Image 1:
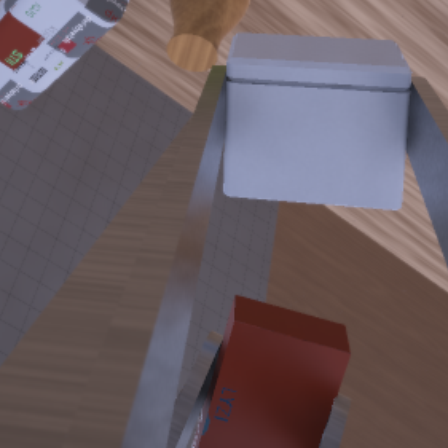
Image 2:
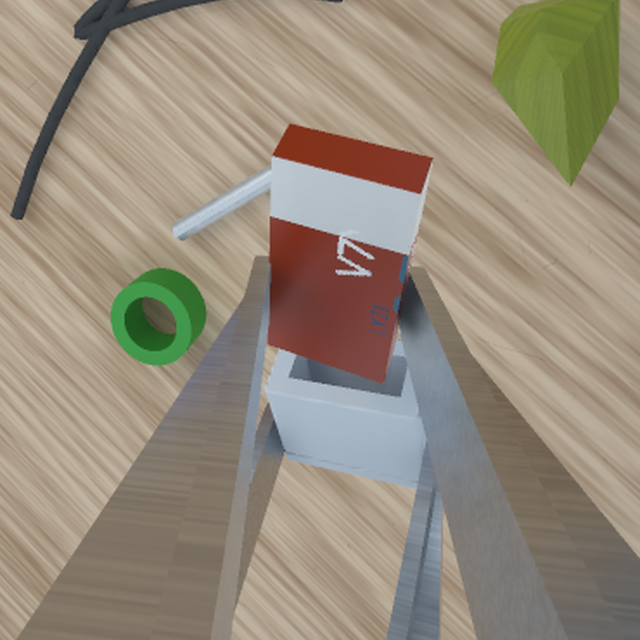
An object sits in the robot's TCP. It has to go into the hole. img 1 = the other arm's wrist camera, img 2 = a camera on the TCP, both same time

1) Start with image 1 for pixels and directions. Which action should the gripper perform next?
Swing the object's rear end 13° right, pivoting on its leading end. Twist it 3° counterclockwise, as seen from its rear end. Shift the object 1.9 mm right and 10.9 mm away from the camera. Then push it straight in.

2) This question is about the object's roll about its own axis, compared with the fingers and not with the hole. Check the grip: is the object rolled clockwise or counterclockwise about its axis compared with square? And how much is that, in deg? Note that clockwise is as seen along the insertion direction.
16° clockwise
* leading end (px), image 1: (291, 322)
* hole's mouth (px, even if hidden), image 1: (309, 180)
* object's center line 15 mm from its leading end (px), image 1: (268, 398)
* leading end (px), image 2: (330, 347)
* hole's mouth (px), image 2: (348, 367)
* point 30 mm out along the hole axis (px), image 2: (323, 255)
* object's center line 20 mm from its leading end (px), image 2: (339, 268)
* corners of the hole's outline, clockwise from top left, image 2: (301, 340), (409, 357), (400, 397), (288, 377)
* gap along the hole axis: 20.1 mm
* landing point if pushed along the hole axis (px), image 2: (347, 419)
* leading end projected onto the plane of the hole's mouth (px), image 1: (296, 210)

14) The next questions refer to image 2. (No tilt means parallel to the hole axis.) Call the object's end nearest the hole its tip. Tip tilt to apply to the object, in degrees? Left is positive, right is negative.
-11°

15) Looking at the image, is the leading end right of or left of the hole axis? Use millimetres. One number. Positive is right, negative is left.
-2.3

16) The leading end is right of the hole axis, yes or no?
no
